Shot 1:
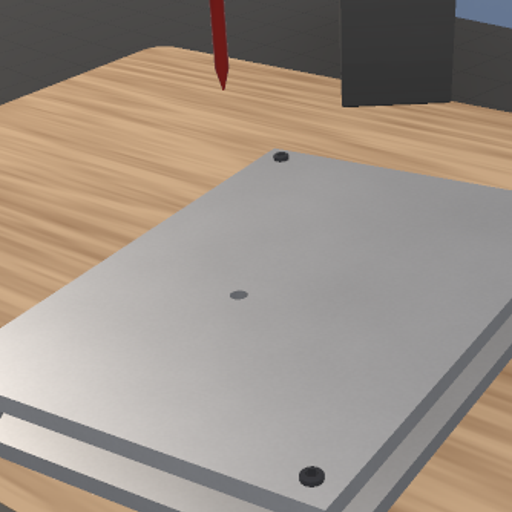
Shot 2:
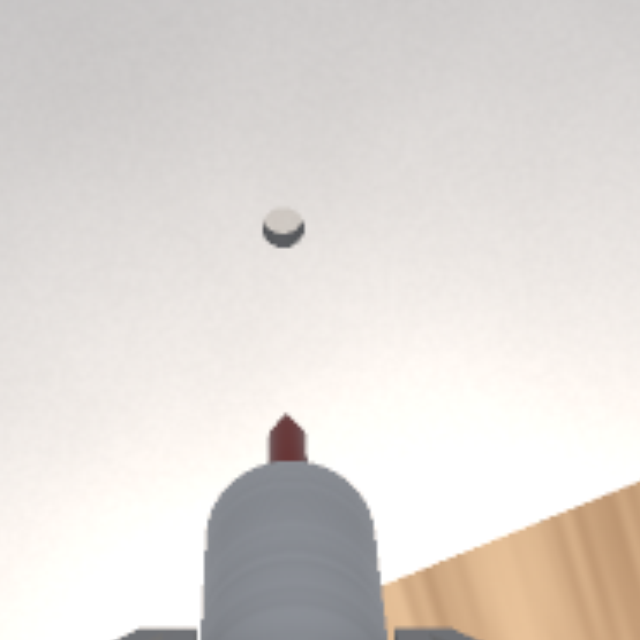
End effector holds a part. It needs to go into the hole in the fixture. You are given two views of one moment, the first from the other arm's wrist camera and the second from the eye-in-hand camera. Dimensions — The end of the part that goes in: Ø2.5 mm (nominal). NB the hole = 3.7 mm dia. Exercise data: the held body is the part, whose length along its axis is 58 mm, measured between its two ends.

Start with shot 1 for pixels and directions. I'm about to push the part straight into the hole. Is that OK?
Yes. It's lined up and straight, so push it straight in.
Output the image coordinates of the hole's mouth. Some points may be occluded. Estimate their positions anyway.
(238, 295)
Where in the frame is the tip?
(223, 90)
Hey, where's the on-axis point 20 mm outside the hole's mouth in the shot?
(231, 200)
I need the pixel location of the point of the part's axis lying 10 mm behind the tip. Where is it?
(219, 31)
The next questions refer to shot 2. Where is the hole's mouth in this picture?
(283, 227)
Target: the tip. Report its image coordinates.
(286, 416)
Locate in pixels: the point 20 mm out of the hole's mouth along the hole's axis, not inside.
(286, 307)
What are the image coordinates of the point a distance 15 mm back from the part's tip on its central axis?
(289, 513)
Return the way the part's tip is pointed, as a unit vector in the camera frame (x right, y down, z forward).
[0.00, -0.21, 0.98]
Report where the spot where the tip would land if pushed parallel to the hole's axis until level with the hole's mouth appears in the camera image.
(279, 230)
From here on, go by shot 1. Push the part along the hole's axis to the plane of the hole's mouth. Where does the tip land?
(239, 294)
